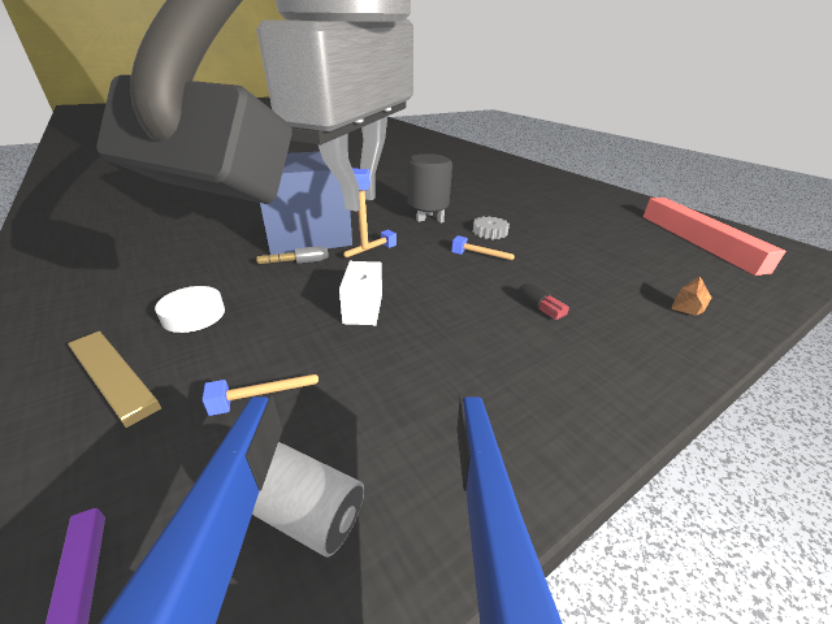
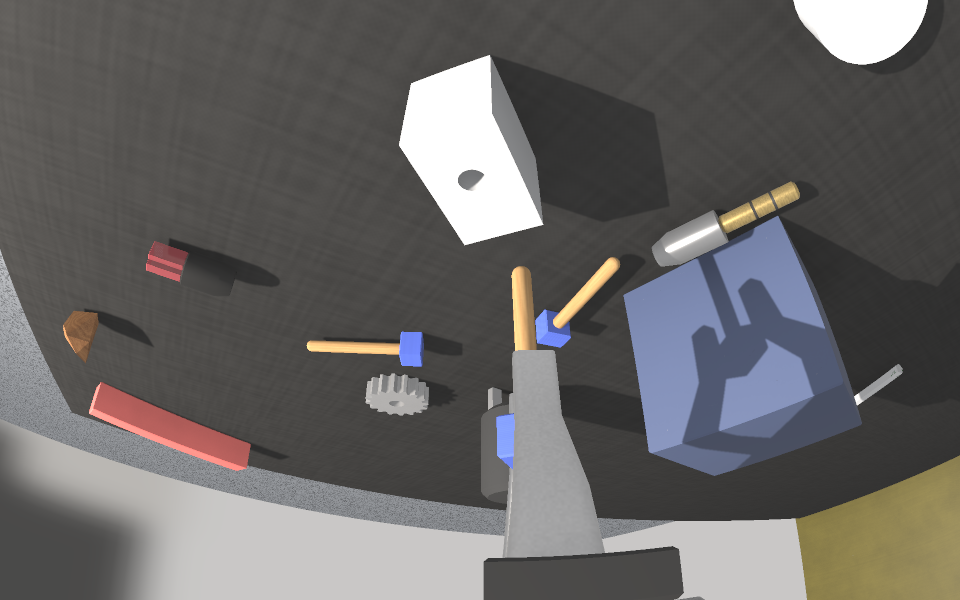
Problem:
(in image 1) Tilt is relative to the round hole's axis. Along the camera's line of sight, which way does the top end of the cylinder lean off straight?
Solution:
Toward the camera
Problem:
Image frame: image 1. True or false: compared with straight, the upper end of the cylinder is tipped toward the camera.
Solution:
True
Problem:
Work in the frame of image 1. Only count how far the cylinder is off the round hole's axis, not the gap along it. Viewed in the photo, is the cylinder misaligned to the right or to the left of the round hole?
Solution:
Right
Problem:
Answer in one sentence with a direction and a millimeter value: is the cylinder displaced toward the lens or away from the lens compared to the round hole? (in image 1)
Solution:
It is displaced 30.3 mm away from the lens.
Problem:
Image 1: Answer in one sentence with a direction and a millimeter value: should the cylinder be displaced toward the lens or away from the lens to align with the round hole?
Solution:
It should be displaced 30.3 mm toward the lens.
